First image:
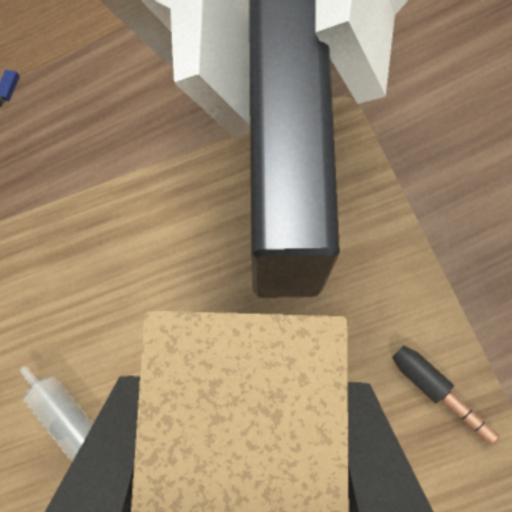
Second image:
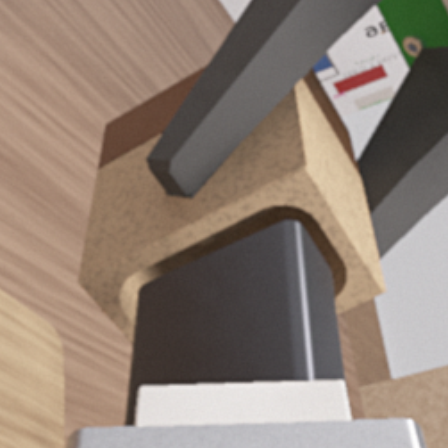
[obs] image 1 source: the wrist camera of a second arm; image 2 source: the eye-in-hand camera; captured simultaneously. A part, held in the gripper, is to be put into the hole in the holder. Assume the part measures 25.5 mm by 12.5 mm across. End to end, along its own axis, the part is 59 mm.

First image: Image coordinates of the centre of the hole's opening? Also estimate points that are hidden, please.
(245, 334)

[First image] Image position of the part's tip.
(290, 279)

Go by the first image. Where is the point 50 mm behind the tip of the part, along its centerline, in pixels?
(283, 15)

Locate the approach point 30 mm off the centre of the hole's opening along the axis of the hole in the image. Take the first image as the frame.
(250, 166)

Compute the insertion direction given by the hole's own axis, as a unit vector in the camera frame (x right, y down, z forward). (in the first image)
[-0.04, 0.98, -0.19]

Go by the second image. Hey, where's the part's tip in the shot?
(233, 280)

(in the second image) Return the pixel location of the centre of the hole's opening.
(232, 288)

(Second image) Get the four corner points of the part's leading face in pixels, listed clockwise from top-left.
(139, 286), (292, 218), (328, 273), (180, 335)

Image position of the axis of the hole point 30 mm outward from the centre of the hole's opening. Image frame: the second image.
(236, 435)

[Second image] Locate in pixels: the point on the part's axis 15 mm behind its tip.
(234, 357)

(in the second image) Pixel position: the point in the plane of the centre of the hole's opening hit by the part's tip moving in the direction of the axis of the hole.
(232, 244)

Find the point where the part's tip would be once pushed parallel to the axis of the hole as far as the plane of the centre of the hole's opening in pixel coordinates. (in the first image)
(290, 332)

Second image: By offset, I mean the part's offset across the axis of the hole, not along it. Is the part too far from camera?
No

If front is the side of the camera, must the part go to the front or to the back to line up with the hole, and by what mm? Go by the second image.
To the back, 8.2 mm.

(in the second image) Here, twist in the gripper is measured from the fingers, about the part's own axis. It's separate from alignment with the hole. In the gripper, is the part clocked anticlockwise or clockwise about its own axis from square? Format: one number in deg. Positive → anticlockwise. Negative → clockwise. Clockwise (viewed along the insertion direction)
+27.4

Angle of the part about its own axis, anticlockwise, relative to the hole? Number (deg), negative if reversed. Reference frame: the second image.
-1.3

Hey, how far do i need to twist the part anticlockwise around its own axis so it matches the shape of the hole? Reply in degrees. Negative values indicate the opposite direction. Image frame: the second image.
+1.3

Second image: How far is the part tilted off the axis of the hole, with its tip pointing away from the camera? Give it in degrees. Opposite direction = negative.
-2.7

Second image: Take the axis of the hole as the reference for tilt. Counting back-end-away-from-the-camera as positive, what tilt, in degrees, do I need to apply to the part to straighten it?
-2.7 degrees

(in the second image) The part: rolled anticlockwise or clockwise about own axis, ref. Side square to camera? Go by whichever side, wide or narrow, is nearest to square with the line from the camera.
anticlockwise

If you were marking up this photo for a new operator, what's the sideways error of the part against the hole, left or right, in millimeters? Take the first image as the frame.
Right, 7.2 mm

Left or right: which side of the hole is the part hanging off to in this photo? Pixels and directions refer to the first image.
right
